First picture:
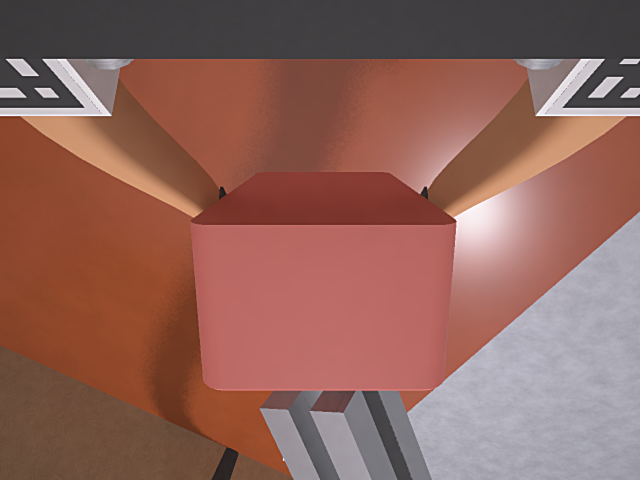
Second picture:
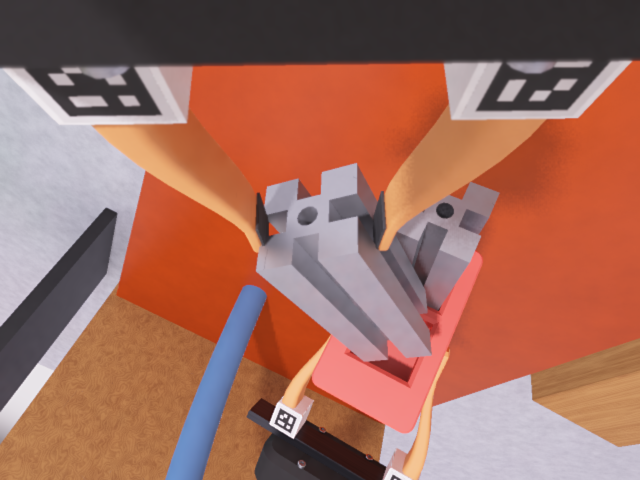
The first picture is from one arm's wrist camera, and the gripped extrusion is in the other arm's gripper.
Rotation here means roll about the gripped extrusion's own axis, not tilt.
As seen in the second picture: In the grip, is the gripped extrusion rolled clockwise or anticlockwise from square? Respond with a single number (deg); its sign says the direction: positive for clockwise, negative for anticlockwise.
3
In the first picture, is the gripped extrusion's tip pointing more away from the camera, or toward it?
toward
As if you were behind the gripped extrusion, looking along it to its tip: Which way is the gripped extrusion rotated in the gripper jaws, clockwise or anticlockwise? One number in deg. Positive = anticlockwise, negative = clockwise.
-3
